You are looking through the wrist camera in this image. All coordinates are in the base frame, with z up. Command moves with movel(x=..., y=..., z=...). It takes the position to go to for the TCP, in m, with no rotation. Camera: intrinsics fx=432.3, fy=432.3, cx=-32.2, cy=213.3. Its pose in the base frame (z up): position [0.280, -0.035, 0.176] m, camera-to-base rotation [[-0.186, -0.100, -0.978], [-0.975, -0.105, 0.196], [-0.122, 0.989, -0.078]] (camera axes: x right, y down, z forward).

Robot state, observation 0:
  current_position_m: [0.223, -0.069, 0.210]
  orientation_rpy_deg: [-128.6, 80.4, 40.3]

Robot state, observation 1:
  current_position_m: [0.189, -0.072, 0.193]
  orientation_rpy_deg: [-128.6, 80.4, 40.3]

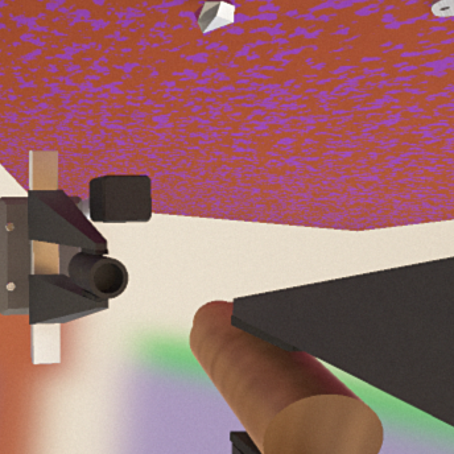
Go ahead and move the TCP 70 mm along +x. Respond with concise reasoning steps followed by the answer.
Now at [0.189, -0.072, 0.193]
Move by [0.070, 0.000, 0.000]
x: 0.189 + 0.070 = 0.259
y: -0.072 + 0.000 = -0.072
z: 0.193 + 0.000 = 0.193
Answer: movel(x=0.259, y=-0.072, z=0.193)
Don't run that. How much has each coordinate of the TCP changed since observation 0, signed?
[-0.034, -0.003, -0.017]
